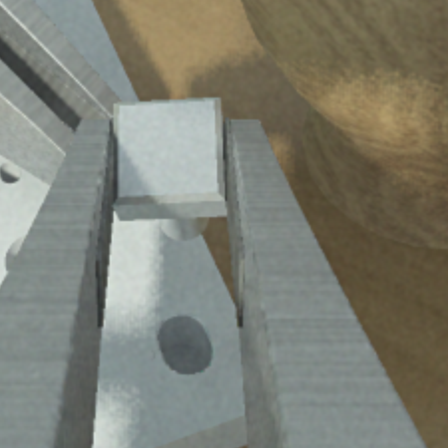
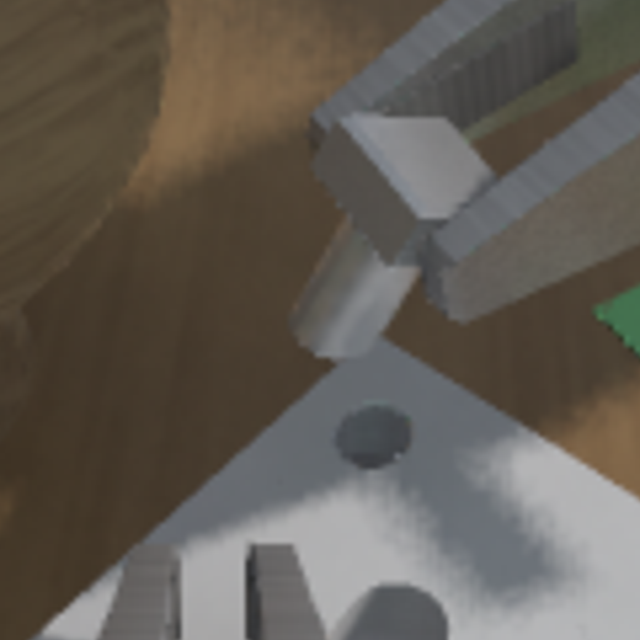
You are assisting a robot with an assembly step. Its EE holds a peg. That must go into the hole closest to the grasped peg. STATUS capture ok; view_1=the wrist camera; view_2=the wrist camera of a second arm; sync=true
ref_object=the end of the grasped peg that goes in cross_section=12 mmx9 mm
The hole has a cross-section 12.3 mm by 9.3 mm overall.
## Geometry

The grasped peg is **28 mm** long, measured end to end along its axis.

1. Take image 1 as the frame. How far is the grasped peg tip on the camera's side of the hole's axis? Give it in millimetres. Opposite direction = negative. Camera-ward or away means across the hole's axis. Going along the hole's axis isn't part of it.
-11.4

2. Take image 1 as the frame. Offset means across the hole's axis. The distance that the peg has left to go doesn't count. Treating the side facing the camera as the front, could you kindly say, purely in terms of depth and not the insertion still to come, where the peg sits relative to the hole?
Behind it

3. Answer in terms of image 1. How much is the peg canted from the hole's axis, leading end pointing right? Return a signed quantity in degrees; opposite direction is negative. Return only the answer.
5

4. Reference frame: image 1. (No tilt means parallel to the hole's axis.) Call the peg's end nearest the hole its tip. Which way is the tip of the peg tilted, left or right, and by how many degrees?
Right, 5 degrees

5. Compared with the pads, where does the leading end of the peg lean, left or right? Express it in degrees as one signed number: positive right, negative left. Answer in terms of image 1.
6

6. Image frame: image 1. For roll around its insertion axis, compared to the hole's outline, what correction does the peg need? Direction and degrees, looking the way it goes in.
Counterclockwise 20°

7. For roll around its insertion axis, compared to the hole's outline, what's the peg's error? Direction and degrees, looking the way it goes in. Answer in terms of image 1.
Clockwise 20°

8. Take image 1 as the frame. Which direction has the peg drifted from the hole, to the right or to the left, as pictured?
It has drifted to the left.

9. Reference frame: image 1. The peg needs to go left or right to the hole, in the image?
Right

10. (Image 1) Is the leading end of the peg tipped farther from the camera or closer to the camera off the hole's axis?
farther

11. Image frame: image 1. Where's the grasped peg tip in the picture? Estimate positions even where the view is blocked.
(183, 208)

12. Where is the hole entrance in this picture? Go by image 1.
(184, 343)

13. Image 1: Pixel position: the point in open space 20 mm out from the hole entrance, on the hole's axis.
(186, 283)

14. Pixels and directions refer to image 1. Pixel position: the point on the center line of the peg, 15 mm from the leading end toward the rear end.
(175, 179)

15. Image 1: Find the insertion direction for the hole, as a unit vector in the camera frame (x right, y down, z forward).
[0.00, 0.73, 0.68]

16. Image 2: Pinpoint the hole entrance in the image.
(373, 435)

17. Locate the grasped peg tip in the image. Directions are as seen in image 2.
(329, 334)

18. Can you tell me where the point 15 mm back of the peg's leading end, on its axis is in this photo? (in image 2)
(382, 245)

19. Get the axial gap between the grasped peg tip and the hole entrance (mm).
26.0

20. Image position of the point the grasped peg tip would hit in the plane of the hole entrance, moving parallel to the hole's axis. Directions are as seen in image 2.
(306, 465)

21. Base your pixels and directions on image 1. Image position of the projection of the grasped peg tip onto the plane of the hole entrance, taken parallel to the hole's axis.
(182, 289)
